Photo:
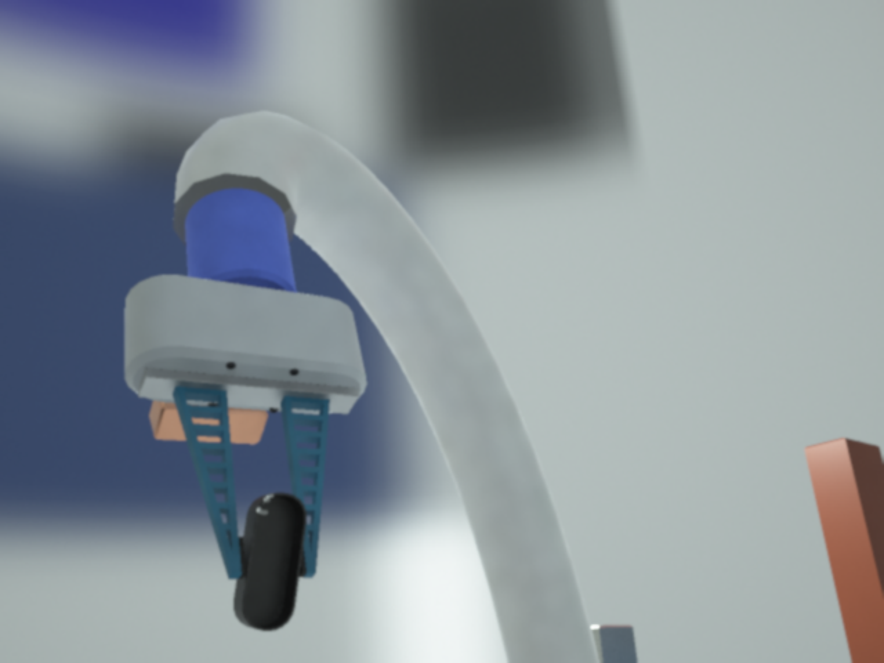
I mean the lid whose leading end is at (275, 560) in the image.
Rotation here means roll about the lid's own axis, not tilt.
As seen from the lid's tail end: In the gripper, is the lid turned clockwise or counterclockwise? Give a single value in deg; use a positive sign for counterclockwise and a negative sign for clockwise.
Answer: +6
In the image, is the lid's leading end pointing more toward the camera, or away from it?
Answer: Toward
